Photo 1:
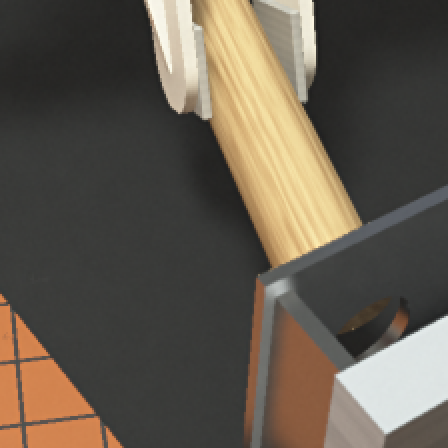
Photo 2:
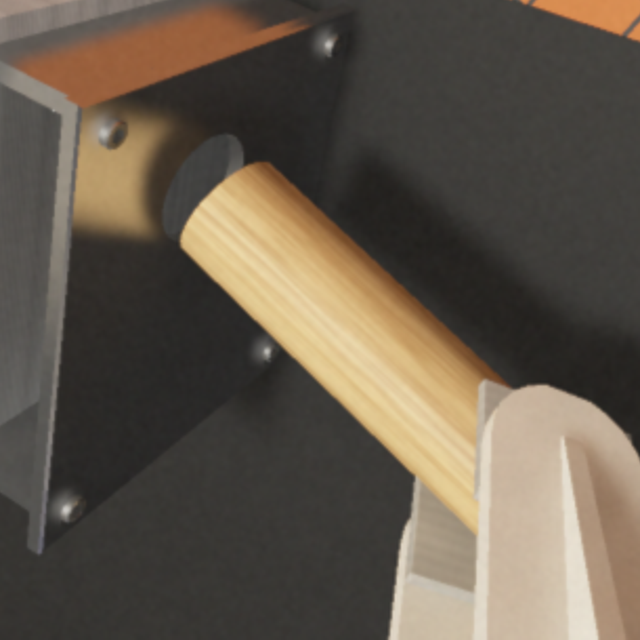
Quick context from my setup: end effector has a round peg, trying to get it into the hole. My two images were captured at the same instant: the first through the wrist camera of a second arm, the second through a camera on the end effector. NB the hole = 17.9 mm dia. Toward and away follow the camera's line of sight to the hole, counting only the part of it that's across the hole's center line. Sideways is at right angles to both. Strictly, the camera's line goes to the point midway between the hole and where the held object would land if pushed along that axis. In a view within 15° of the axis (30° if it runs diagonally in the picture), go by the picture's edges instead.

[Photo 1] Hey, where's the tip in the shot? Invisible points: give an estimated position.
[344, 304]
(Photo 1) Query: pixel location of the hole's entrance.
[357, 326]
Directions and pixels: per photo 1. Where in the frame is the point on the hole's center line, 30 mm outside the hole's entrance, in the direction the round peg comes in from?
[255, 214]
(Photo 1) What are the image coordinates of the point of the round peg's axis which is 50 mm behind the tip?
[249, 101]
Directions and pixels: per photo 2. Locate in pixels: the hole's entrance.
[204, 187]
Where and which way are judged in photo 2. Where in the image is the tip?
[228, 206]
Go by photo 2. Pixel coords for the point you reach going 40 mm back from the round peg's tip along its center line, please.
[420, 389]
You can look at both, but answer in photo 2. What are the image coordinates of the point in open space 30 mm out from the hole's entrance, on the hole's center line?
[369, 273]
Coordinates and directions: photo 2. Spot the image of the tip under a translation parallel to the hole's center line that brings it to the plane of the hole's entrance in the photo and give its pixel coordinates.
[203, 193]
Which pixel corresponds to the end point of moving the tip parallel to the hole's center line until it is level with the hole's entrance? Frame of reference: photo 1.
[362, 323]
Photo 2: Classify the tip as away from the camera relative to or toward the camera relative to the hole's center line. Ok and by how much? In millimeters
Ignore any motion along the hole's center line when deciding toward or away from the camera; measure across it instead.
Away, 0.4 mm
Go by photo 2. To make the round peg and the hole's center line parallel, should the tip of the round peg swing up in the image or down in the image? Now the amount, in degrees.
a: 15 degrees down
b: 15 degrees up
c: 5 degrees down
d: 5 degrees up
a
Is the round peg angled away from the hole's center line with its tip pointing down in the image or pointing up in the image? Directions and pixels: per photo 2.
Up
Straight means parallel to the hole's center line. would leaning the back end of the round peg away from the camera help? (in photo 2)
no
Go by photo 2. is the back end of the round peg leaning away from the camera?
yes
